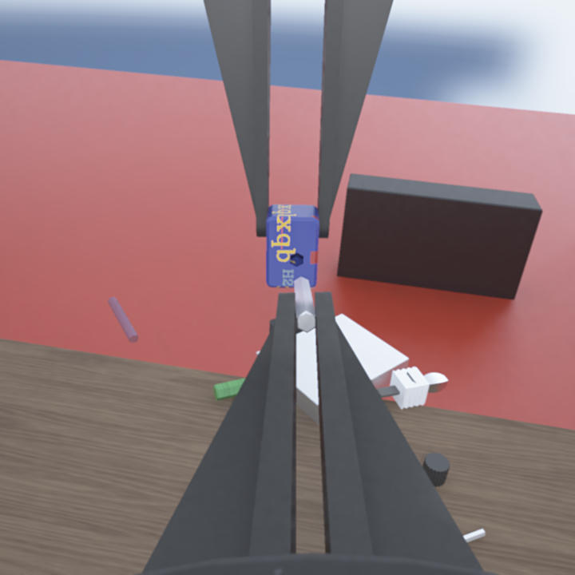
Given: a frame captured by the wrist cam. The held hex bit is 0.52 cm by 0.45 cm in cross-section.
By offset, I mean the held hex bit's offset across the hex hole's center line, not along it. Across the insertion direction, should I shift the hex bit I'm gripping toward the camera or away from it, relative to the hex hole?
I should shift it away from the camera.
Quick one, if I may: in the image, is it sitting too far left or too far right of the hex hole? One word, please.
right
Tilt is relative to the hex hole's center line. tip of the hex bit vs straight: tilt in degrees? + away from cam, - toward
+14°
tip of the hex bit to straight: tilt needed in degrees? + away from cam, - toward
-14°
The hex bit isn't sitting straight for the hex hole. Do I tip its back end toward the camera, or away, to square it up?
Away
